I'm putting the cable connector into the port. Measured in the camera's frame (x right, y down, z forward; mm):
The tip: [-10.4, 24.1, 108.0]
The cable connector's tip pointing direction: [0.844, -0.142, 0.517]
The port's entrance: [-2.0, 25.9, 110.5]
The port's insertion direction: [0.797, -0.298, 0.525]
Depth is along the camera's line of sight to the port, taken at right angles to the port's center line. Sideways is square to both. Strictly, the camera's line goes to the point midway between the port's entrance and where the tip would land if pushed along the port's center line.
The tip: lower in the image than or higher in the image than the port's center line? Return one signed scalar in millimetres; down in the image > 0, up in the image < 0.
-5
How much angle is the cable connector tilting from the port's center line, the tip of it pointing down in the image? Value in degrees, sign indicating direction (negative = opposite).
+9
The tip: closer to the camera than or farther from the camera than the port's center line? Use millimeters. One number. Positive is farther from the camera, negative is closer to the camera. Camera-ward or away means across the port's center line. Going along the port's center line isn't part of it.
+1
